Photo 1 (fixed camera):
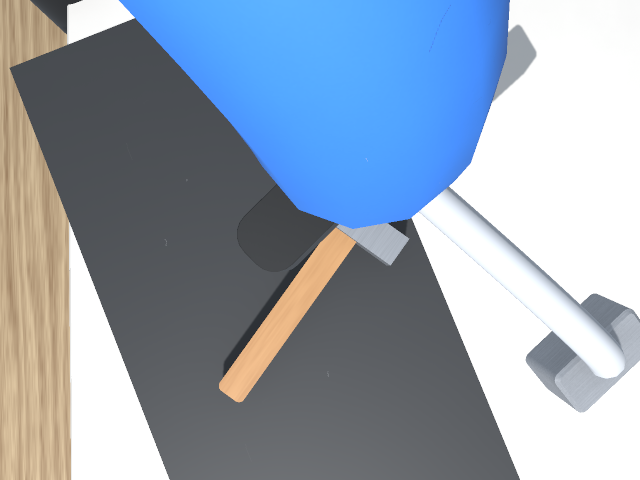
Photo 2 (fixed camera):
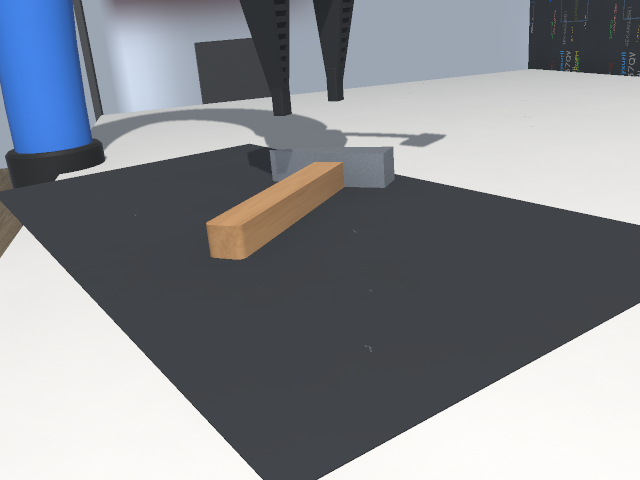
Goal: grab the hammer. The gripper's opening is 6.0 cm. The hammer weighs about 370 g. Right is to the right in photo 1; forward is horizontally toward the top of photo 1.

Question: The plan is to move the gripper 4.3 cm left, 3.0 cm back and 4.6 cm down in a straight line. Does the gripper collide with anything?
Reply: Yes.
